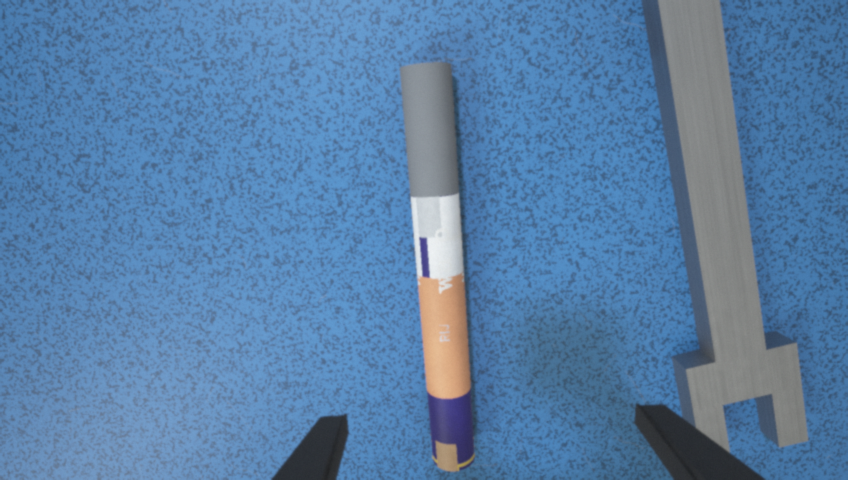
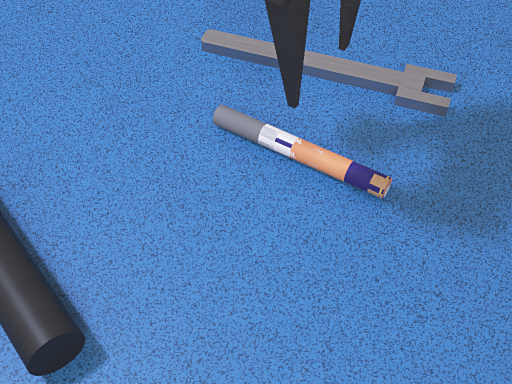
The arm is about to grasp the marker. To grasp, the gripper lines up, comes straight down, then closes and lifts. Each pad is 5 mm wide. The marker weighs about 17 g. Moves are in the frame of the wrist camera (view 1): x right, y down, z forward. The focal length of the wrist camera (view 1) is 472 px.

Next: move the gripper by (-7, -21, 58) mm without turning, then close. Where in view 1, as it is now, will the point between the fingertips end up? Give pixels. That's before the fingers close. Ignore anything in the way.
(444, 287)

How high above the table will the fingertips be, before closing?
16 mm

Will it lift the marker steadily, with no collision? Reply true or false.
false
